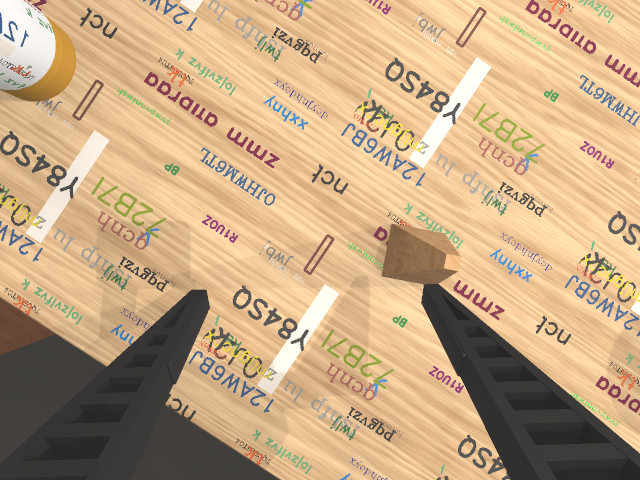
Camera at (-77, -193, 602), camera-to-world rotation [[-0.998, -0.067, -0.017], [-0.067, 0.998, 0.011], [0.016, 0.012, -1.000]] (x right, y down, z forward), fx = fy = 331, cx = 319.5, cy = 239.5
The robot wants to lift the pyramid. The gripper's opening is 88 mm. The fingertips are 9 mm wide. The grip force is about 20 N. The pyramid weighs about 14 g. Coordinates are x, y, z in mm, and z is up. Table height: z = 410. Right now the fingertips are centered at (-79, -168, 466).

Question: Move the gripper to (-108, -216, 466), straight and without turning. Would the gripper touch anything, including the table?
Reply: Yes

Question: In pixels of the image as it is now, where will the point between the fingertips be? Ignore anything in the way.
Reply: (394, 185)

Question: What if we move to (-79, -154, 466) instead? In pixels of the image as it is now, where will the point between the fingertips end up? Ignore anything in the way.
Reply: (313, 330)

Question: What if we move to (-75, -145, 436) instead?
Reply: (304, 331)
